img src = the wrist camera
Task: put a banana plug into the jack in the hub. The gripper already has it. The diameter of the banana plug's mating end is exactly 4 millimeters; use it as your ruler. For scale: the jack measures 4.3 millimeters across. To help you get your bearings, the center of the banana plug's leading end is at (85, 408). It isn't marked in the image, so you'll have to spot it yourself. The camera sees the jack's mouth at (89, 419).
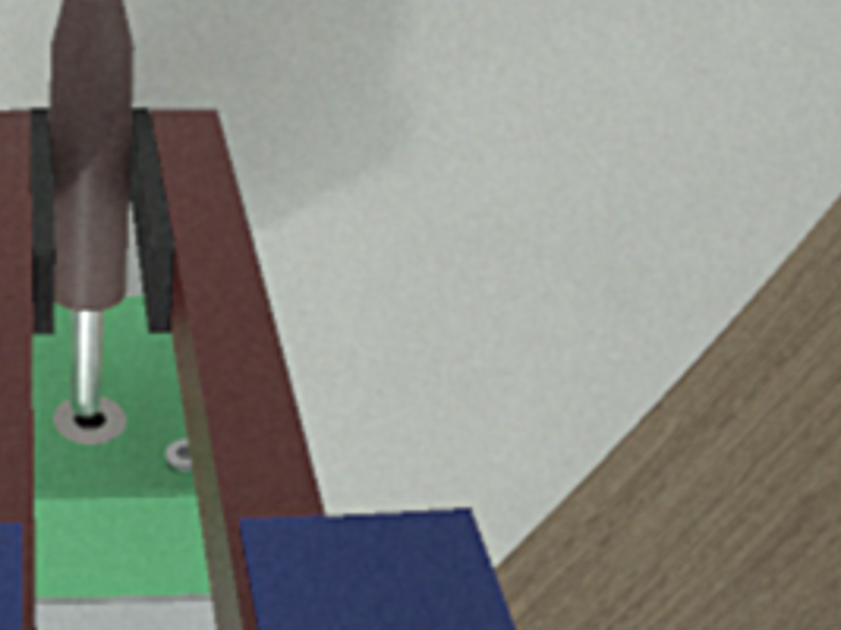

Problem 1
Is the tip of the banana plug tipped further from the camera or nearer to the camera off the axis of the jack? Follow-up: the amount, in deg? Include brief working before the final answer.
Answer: Tip at (85, 408)
50 mm back along its center line: (92, 47)
If it were straight, that would be at (94, 66)
The difference has a component of 20.7 px further from the camera
At about 4.44 px/mm, that's 20.7 / 4.44 = 4.7 mm
Its rear end leans asin(4.7 / 50) = 5° that way, so its tip points nearer to the camera
=> 5 degrees nearer
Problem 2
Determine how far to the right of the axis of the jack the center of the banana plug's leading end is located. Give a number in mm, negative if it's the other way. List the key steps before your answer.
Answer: Tip at (85, 408), jack at (89, 419)
Gap along the axis ≈ 1.9 mm
Pushed straight in, it lands at (84, 419)
Its miss has a component of 4.9 px to the left
Scale that way ≈ 7.81 px/mm
Offset = 4.9 / 7.81 = 0.6 mm
=> -0.6
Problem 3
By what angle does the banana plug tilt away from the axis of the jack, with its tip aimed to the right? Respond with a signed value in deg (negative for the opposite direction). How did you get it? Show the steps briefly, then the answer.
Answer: Tip at (85, 408)
50 mm back along its center line: (92, 47)
If it were straight, that would be at (94, 66)
The difference has a component of 2.7 px to the left
At about 9.13 px/mm, that's 2.7 / 9.13 = 0.3 mm
Its rear end leans asin(0.3 / 50) = 0° that way
=> 0
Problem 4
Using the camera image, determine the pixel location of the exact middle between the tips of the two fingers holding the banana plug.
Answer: (89, 144)
